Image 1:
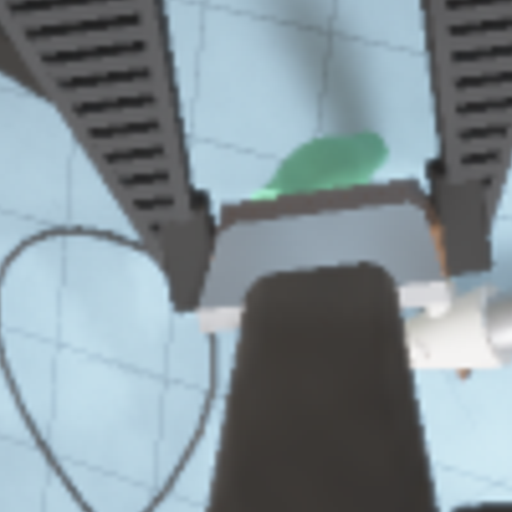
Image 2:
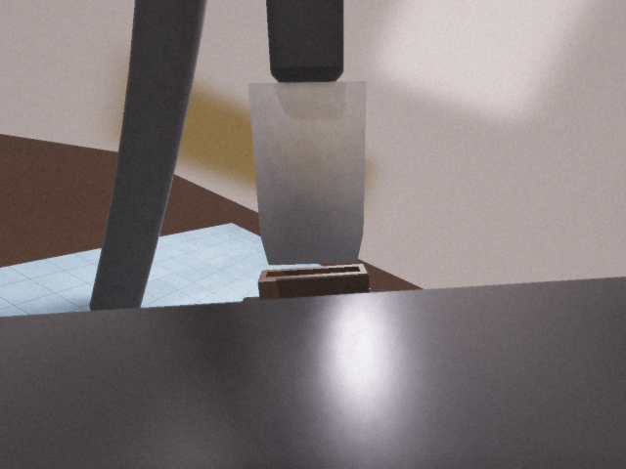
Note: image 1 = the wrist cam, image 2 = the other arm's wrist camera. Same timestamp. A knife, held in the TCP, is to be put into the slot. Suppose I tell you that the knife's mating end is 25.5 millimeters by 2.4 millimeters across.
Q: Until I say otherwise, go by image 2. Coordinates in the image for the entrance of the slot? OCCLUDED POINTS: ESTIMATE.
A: (313, 271)

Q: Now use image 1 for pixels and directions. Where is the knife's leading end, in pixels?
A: (322, 218)

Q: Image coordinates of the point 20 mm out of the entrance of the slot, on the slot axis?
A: (335, 308)

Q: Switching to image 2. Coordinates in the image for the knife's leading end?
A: (312, 263)

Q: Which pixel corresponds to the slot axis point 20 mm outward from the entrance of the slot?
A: (309, 203)

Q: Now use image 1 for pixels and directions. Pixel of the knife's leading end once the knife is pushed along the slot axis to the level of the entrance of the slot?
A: (321, 209)

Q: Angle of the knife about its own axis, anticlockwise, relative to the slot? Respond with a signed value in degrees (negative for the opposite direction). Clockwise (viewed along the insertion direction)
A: -1

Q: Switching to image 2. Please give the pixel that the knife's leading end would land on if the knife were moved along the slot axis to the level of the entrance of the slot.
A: (314, 283)

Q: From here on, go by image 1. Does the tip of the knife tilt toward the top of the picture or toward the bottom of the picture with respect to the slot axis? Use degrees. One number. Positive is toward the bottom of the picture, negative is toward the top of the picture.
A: -1

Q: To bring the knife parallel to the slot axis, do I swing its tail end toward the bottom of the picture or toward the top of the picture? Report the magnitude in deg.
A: up, 1°

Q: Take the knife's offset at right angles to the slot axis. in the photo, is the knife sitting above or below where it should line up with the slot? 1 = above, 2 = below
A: 1

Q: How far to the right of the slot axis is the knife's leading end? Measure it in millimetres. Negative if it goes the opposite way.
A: -1

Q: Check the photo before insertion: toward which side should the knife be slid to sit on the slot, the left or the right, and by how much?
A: The right, 1 mm

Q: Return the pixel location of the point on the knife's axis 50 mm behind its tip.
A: (322, 330)

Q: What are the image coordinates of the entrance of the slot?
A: (329, 269)

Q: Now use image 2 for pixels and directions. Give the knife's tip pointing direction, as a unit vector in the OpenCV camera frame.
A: [0.02, 0.96, 0.27]

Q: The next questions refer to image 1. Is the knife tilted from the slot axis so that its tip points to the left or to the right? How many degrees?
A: right, 1°

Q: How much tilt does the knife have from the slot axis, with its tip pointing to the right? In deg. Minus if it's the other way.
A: 1

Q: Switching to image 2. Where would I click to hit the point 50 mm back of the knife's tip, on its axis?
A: (306, 40)

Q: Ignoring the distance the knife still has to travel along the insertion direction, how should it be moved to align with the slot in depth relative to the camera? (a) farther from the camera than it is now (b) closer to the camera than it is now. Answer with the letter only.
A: a

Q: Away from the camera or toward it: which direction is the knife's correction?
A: Away from the camera.
